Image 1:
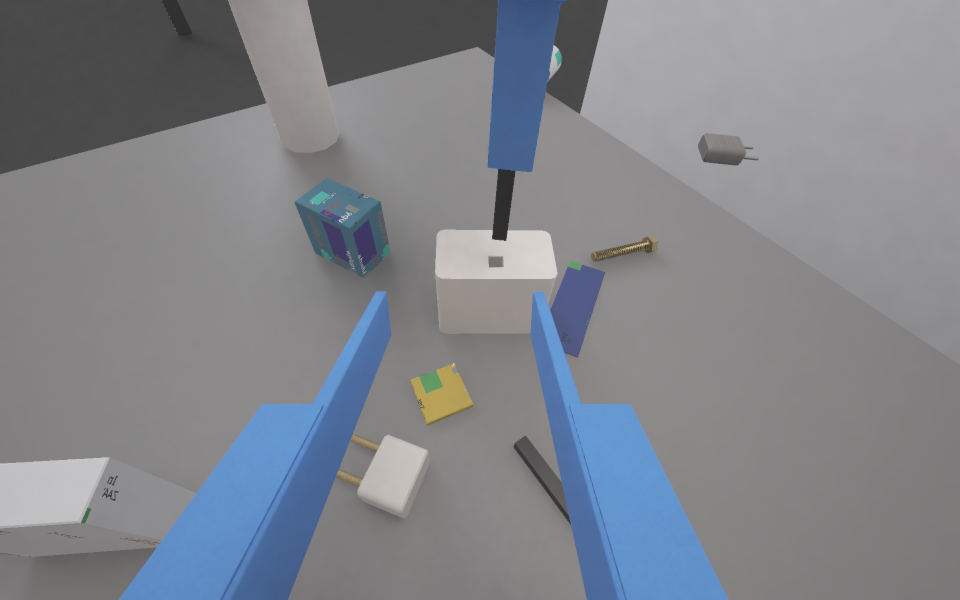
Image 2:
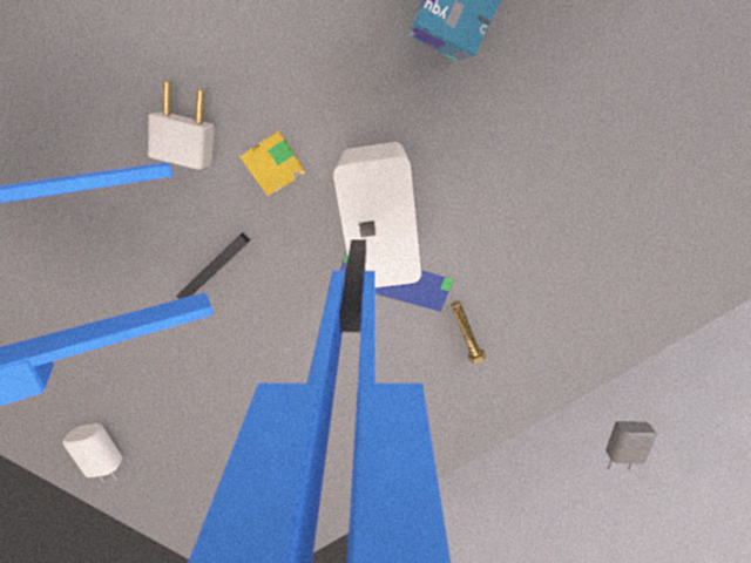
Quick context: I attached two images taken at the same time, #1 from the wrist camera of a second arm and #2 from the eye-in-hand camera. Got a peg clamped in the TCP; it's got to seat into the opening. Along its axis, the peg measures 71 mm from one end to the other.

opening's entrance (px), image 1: x=496, y=261
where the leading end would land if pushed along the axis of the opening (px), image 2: x=360, y=230
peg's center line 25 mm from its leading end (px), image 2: x=356, y=267
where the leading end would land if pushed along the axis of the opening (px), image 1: x=496, y=266
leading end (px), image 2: x=358, y=246
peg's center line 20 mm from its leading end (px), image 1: x=502, y=206
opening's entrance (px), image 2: x=367, y=229
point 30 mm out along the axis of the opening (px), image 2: x=366, y=249

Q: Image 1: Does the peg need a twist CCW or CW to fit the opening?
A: It needs an 8° twist CCW.

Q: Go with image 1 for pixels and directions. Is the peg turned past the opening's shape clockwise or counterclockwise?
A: clockwise

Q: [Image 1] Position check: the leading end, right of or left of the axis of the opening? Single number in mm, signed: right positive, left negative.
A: 0
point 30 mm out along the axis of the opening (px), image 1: x=500, y=224
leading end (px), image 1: x=499, y=235

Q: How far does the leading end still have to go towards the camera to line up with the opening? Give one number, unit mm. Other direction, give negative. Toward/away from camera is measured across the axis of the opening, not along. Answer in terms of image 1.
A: -4
